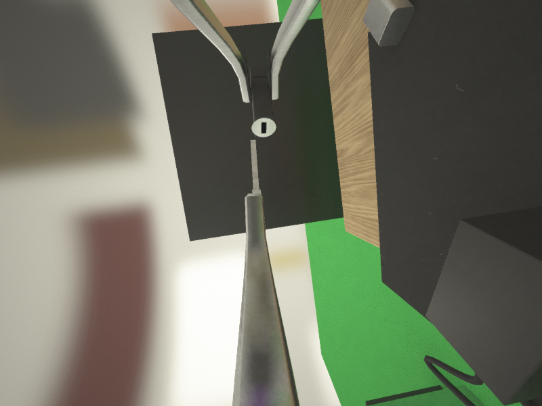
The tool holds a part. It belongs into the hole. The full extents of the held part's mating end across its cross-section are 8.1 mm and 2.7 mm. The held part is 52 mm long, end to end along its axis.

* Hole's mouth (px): (263, 127)
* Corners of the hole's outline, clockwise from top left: (261, 122), (266, 122), (266, 133), (261, 133)
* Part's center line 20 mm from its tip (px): (254, 171)
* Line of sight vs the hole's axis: 43°
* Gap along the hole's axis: 10.4 mm
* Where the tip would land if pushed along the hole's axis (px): (251, 127)
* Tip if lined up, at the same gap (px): (265, 141)
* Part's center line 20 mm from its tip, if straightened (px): (255, 171)

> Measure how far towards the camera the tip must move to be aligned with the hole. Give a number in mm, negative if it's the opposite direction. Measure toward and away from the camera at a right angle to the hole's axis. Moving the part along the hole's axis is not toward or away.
-1.0

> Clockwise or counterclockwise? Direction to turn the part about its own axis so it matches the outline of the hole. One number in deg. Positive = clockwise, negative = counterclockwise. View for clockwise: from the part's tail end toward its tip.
0
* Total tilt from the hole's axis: 1°
